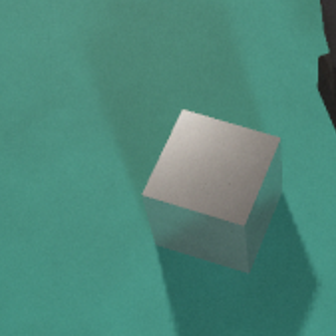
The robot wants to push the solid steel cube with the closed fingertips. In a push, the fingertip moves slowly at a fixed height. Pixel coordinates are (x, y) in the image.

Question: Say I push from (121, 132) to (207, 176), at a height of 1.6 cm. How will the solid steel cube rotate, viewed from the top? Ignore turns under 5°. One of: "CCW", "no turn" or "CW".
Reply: CW
